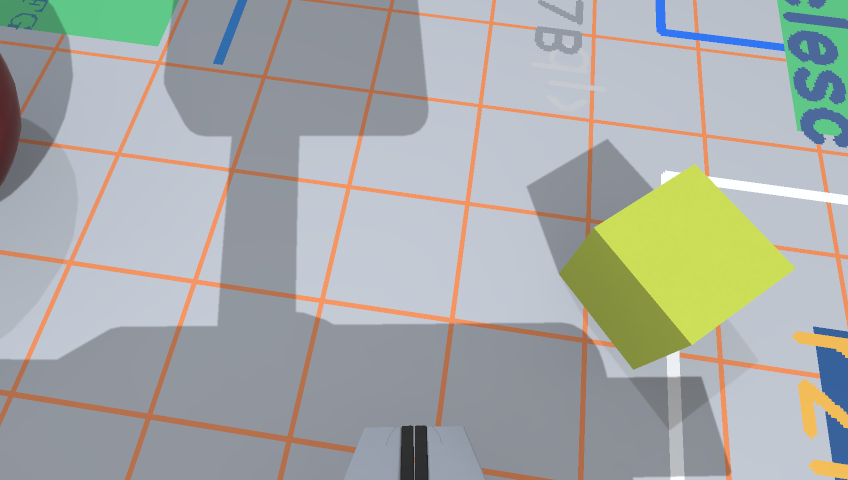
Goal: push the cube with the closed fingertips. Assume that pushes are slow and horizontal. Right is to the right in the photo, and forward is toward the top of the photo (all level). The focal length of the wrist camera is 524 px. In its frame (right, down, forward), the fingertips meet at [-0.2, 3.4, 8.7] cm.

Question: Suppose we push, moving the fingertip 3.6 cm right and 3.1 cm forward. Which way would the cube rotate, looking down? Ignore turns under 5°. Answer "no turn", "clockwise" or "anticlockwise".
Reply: clockwise
